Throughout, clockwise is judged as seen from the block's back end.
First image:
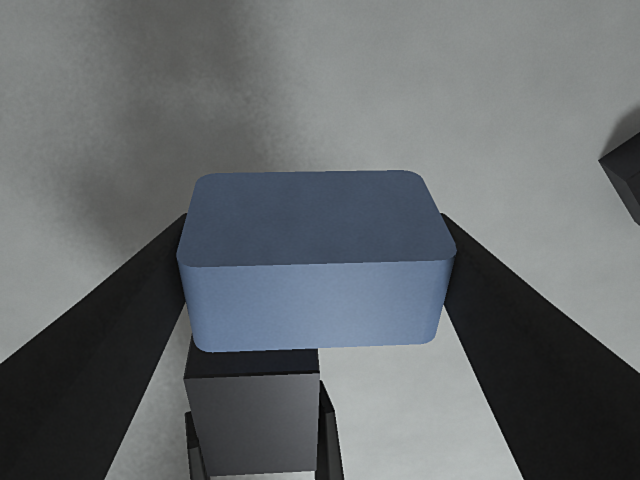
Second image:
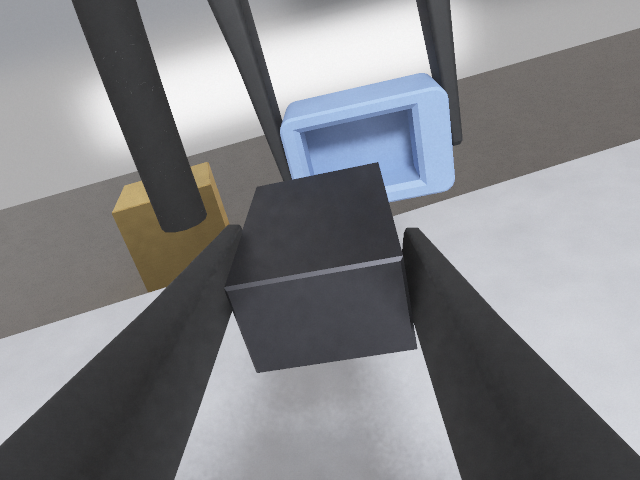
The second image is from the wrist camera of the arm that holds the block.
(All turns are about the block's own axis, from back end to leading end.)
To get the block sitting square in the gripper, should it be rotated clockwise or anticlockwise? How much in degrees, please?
13° clockwise
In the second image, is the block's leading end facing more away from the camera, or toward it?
away
